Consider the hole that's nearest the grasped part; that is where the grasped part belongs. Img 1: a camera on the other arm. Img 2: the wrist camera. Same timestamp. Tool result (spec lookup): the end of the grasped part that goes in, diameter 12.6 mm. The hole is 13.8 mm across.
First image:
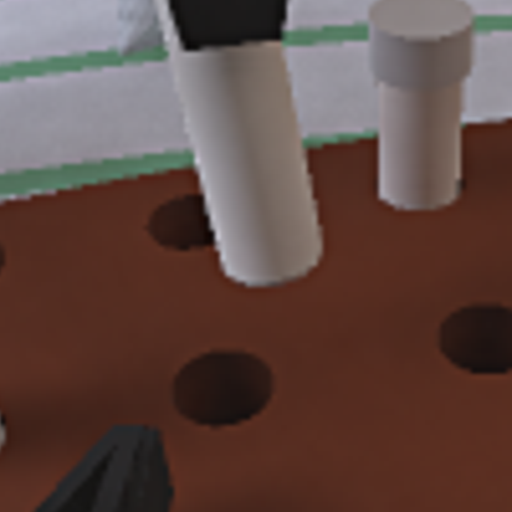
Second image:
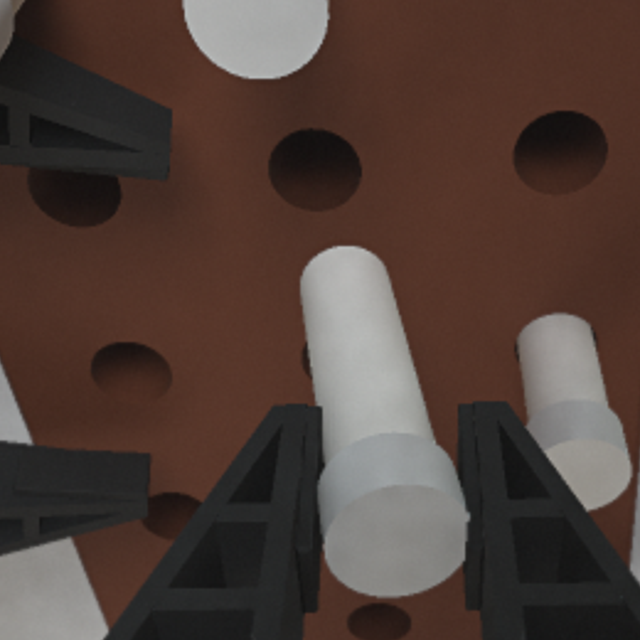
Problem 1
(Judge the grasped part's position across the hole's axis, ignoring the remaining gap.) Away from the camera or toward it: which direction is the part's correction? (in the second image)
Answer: Toward the camera.
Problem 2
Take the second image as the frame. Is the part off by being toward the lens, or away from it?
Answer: Away from the lens, 8 mm.
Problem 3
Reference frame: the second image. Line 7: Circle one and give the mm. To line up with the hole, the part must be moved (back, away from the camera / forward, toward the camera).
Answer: Forward, toward the camera, 8 mm
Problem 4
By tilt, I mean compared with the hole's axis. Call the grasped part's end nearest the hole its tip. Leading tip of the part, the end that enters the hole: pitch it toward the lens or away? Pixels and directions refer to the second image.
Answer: Toward the lens
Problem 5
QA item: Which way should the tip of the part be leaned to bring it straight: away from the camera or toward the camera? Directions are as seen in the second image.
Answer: The tip should be leaned 7.0° toward the camera.
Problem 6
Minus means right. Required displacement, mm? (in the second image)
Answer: 5 mm
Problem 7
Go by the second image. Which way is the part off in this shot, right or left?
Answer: It's off to the right.
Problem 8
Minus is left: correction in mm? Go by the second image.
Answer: -5 mm
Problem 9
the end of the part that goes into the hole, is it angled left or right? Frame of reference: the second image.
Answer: left
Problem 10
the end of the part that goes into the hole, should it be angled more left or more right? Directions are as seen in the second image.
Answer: right
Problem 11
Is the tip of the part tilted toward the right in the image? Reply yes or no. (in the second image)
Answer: no
